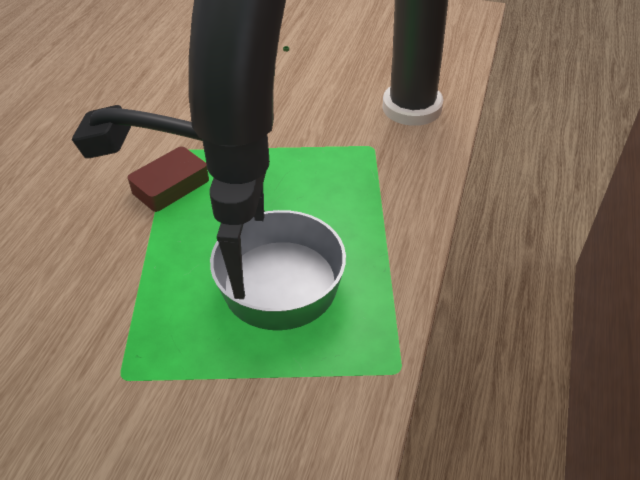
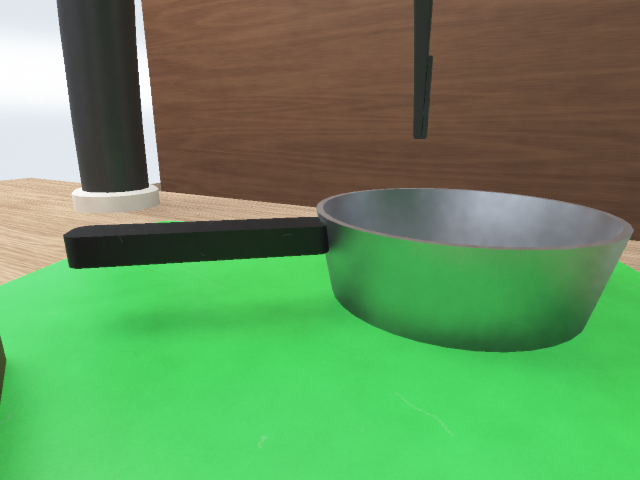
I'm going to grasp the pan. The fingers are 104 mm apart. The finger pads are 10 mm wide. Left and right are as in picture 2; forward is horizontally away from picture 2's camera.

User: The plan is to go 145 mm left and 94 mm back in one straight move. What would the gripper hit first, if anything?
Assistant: Nothing
